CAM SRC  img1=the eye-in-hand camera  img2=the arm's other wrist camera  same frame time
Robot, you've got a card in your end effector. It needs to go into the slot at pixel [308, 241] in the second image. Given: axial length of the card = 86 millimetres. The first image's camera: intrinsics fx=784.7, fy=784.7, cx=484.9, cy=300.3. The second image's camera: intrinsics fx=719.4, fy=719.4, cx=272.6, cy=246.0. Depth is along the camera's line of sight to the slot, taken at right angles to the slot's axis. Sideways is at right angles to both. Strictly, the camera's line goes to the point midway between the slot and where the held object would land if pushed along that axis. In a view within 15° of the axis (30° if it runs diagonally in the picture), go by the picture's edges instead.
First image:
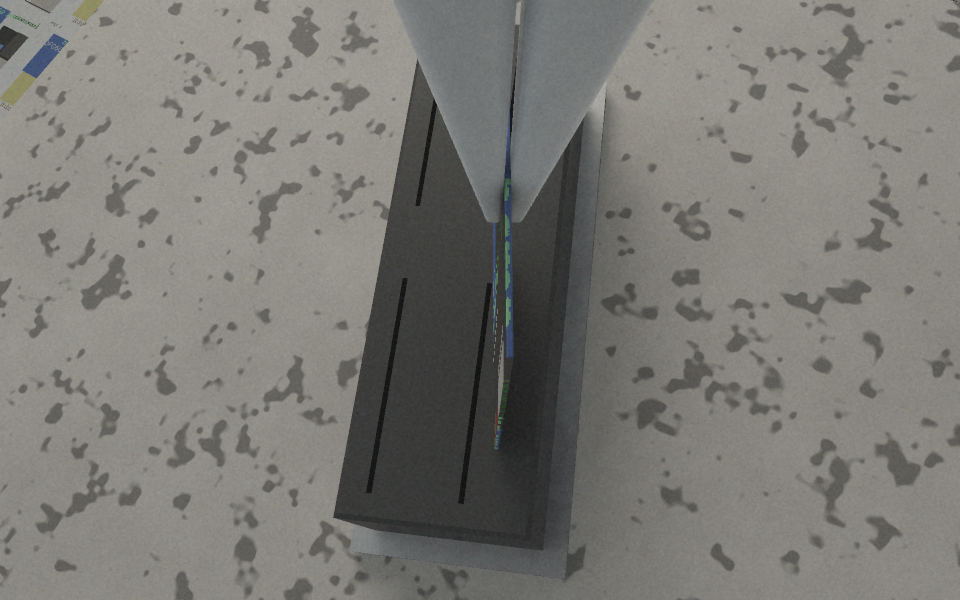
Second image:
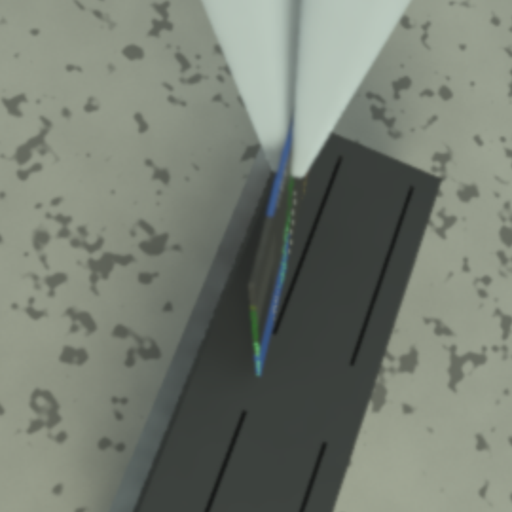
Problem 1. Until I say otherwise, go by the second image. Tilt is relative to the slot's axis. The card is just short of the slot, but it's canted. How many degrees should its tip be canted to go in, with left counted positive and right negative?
+8°

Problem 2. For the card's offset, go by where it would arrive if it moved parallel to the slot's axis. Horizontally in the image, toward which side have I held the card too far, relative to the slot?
The left.

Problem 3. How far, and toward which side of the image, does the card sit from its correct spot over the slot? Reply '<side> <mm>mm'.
left 7.7mm

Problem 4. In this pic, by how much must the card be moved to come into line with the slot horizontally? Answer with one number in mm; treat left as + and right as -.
-7.7 mm

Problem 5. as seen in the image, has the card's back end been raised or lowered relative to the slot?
it's been raised.

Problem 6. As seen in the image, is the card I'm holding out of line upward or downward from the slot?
downward

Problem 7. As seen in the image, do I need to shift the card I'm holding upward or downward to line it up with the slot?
upward

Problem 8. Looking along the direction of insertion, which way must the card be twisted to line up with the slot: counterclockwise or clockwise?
clockwise

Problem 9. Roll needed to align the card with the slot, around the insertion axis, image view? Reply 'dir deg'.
cw 7

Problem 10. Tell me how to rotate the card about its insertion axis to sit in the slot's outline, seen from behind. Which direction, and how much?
Clockwise, 7 degrees
